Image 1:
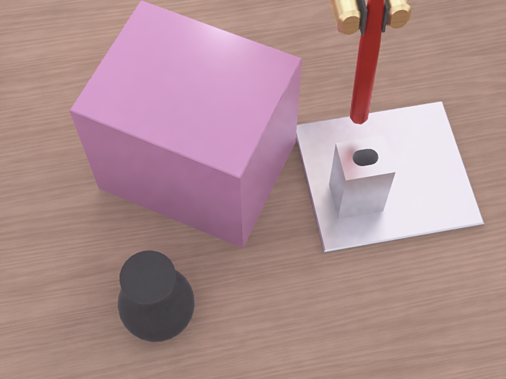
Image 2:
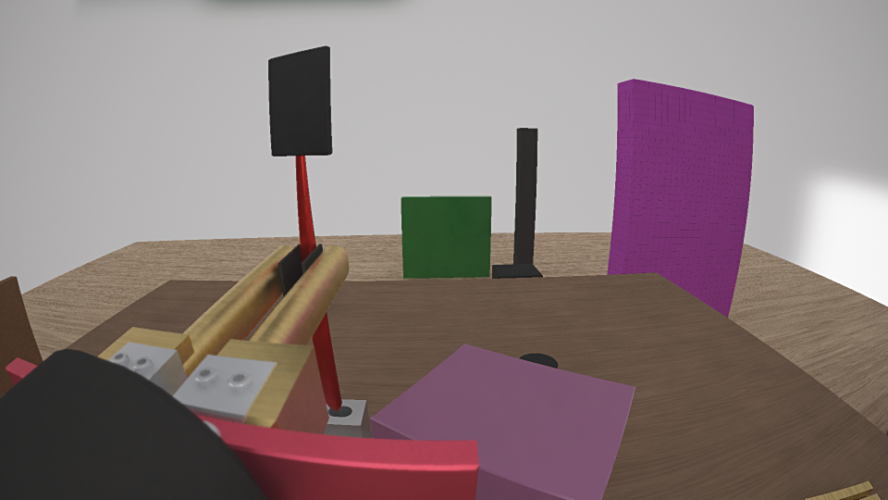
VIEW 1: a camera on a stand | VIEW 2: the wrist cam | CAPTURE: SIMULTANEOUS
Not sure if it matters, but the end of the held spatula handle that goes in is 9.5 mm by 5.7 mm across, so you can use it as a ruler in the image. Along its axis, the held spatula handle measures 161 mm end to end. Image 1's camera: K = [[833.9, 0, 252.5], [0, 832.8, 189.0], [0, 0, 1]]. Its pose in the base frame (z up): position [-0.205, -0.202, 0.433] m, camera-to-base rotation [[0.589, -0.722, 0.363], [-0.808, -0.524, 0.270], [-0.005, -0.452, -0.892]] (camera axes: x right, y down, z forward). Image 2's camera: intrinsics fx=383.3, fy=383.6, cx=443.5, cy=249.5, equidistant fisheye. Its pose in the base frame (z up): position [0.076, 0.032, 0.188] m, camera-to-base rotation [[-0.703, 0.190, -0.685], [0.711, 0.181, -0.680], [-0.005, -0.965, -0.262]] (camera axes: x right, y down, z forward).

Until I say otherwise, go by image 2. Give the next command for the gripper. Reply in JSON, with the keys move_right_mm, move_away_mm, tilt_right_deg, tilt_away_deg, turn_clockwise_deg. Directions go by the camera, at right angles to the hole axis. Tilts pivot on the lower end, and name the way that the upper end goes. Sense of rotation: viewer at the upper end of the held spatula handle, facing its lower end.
{"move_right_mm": 2.4, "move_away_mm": 14.1, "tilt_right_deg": 1, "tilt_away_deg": 4, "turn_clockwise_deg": -24}
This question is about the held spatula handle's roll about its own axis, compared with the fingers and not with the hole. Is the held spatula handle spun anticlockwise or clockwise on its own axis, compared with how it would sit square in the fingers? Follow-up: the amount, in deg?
clockwise, 22°
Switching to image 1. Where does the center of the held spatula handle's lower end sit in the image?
(358, 121)
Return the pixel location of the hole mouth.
(365, 157)
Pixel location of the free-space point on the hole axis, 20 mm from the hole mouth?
(370, 137)
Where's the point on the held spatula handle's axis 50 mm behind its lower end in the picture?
(367, 58)
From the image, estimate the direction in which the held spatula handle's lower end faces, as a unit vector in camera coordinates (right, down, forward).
[0.02, 0.51, 0.86]
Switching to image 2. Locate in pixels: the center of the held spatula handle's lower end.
(334, 407)
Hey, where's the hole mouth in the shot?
(340, 411)
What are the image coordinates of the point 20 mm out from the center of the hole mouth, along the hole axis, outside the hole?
(335, 382)
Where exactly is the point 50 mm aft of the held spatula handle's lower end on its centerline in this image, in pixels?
(318, 322)
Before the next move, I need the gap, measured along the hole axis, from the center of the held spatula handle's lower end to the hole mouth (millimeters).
13.9 mm
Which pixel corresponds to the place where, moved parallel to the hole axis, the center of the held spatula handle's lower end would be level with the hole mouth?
(338, 428)
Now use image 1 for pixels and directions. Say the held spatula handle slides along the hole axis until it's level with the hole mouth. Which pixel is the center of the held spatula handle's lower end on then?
(355, 135)
